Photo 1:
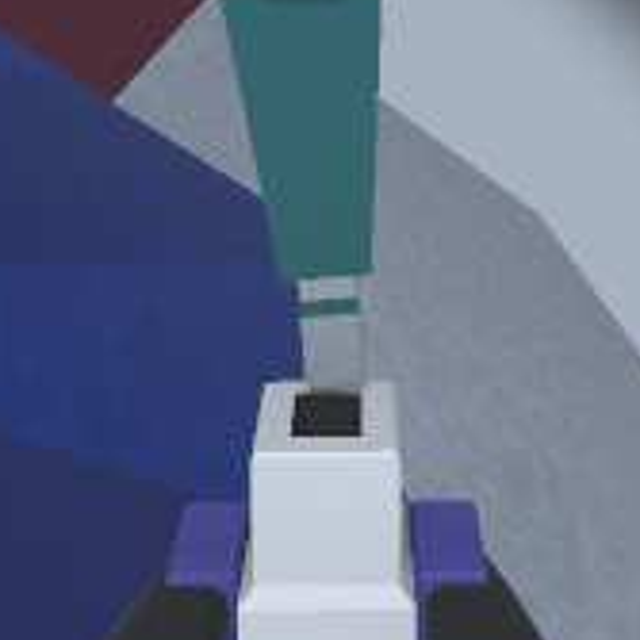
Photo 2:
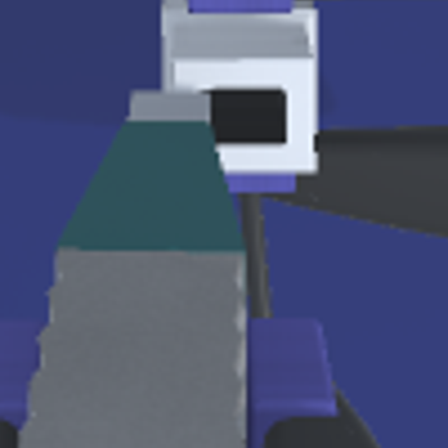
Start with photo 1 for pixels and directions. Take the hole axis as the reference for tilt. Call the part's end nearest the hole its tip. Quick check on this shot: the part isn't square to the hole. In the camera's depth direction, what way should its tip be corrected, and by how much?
Away from the camera, 2°
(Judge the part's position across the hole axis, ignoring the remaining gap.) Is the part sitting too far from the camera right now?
Yes
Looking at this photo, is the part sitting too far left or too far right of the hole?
It's sitting too far right.
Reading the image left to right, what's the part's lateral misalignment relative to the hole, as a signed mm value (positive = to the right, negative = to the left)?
+1 mm
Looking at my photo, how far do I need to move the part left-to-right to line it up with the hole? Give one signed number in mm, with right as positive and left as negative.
-1 mm
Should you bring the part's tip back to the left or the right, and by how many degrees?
The left, 4°
